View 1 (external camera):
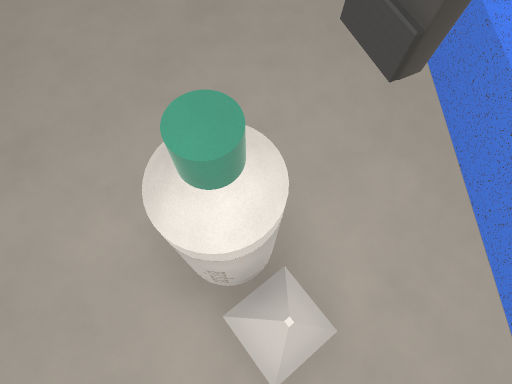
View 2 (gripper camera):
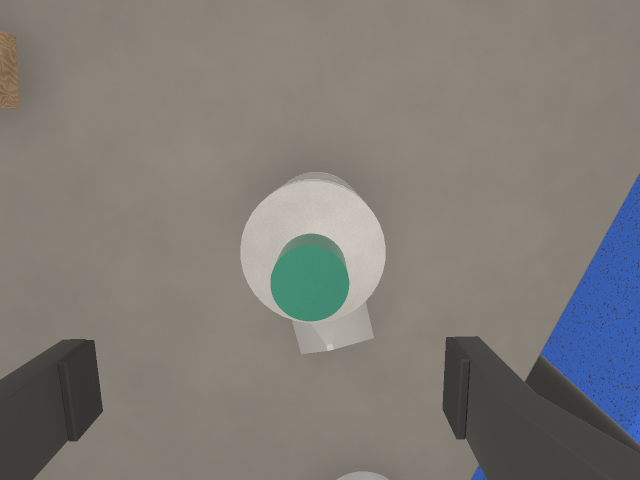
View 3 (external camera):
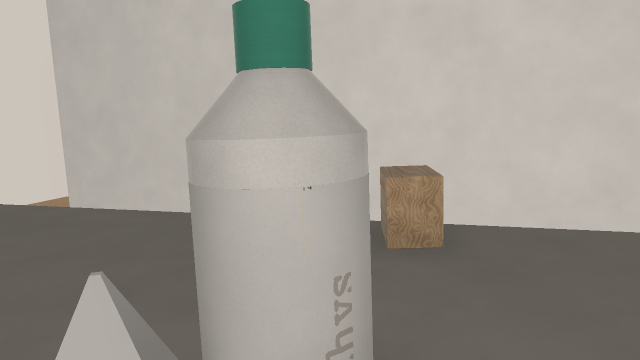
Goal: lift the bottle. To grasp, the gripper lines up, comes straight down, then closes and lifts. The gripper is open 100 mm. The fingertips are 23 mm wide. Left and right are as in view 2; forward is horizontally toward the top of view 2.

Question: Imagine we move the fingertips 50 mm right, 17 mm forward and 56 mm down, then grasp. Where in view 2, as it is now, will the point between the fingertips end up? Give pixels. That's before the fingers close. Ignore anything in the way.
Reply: (408, 268)

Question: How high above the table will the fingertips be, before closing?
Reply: 128 mm

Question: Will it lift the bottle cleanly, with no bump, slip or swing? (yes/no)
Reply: no

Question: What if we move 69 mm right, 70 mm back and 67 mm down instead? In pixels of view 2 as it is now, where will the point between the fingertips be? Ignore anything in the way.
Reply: (435, 439)

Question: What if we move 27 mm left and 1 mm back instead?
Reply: (179, 377)

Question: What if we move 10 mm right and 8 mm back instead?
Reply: (303, 399)

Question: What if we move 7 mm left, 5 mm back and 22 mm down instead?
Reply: (258, 354)

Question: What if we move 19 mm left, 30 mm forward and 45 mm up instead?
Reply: (128, 349)

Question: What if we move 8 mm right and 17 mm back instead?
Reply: (300, 427)

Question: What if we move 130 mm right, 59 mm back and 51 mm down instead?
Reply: (587, 441)

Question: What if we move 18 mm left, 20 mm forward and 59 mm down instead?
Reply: (242, 259)
